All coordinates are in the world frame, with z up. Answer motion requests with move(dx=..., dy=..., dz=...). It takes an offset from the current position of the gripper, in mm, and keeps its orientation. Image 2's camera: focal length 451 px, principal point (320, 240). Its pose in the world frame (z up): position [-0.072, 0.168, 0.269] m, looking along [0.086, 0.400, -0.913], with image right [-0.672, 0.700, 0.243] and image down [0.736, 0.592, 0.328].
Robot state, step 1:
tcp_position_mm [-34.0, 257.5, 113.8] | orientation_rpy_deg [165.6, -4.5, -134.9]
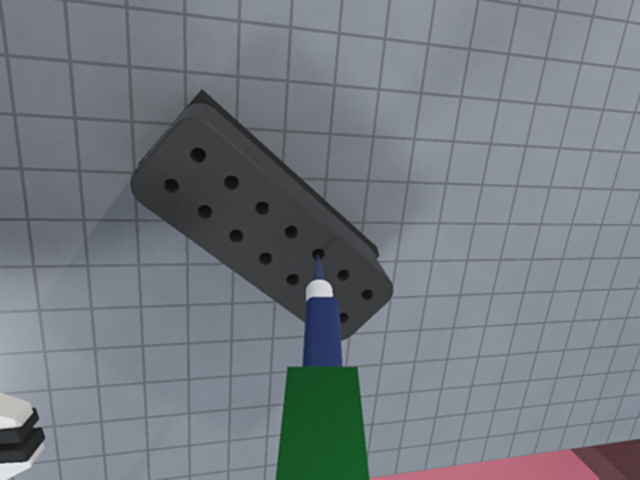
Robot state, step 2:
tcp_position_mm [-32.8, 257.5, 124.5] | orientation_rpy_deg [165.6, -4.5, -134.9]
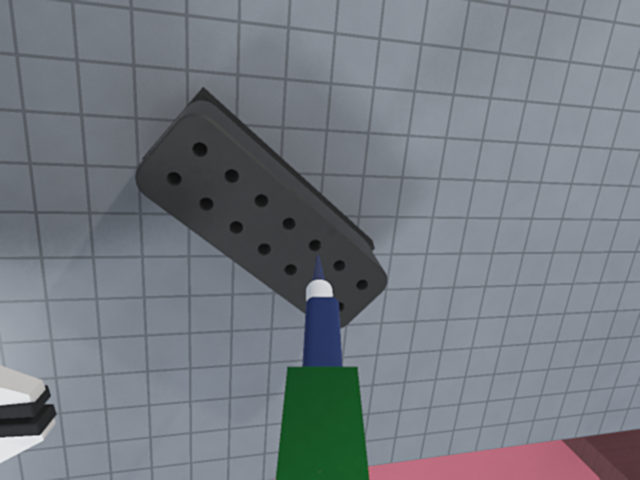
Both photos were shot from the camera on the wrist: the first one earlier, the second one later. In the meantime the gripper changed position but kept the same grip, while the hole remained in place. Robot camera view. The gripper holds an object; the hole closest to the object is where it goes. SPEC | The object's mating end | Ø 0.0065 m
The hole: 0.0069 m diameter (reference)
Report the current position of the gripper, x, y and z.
[-32.8, 257.5, 124.5]
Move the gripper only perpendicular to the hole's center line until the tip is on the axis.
move(dx=-0.8, dy=-0.3, dz=0.1)
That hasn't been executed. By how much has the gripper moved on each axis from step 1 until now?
[1.2, 0.0, 10.7]
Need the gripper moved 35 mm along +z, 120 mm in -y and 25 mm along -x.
move(dx=-25.0, dy=-120.0, dz=35.0)
